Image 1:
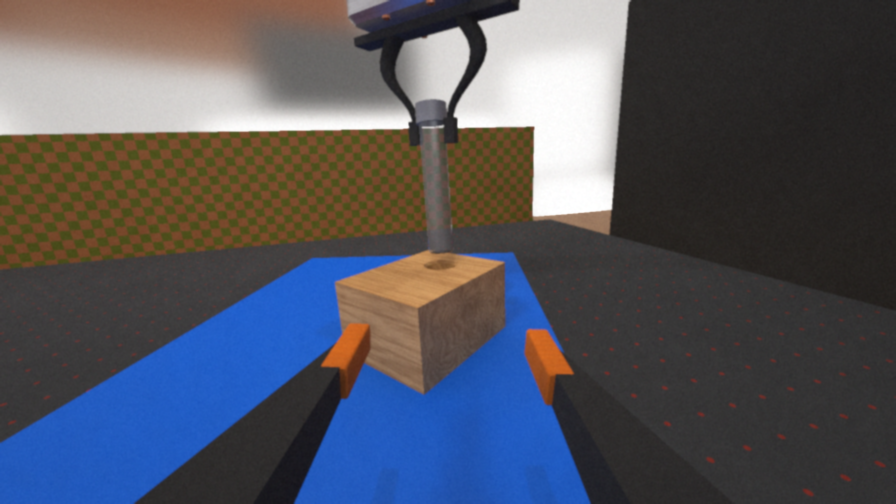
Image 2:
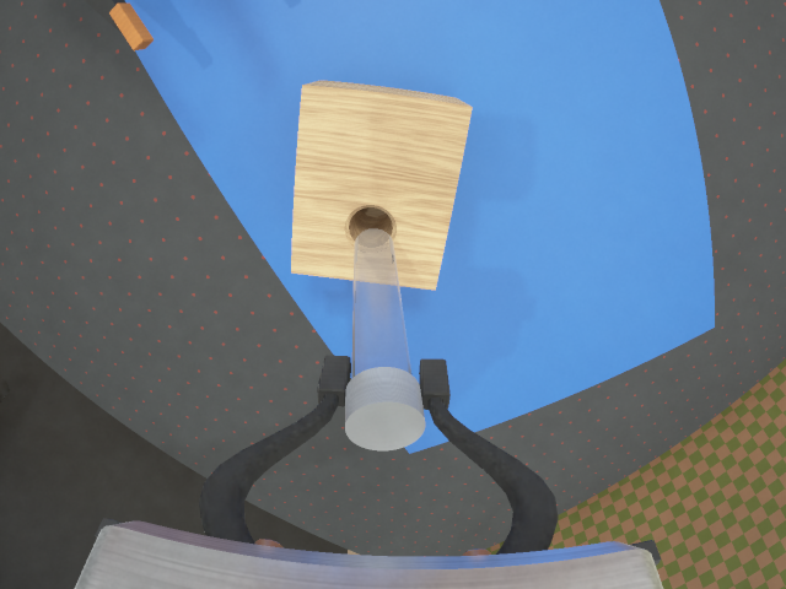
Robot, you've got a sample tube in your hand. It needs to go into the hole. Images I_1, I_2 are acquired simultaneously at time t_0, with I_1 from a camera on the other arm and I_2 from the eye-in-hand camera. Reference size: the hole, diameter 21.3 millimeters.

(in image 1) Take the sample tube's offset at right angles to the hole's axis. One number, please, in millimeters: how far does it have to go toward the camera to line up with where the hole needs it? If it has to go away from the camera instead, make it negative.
+5 mm

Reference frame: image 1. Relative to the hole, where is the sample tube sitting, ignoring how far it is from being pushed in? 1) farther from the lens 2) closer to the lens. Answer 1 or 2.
1

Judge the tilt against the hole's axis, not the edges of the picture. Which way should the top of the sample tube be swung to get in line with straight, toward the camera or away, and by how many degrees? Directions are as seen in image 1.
Toward the camera, 5°
